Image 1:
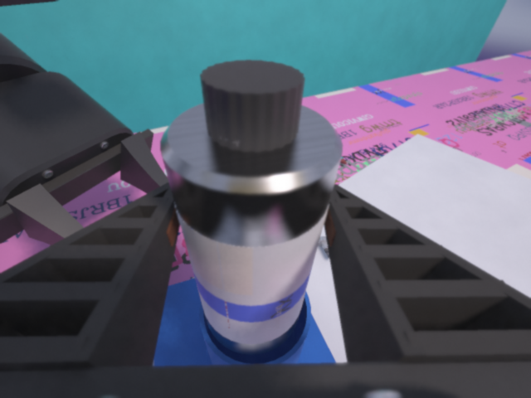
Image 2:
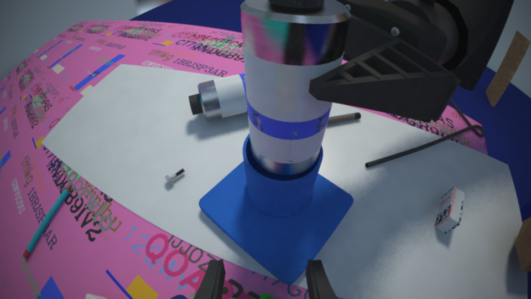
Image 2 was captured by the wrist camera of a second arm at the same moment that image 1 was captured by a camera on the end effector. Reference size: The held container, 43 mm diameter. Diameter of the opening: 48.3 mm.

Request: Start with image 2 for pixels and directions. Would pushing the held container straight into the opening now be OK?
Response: Yes. It's lined up and straight, so guide it straight in.
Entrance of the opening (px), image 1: (255, 306)
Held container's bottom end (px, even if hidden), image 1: (252, 305)
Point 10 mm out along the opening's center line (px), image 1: (255, 295)
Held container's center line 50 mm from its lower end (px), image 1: (252, 235)
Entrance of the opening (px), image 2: (283, 148)
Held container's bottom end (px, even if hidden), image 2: (285, 147)
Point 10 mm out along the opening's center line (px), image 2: (284, 138)
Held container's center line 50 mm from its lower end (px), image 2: (290, 81)
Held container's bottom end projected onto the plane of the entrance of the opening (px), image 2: (284, 149)
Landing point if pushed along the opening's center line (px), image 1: (252, 306)
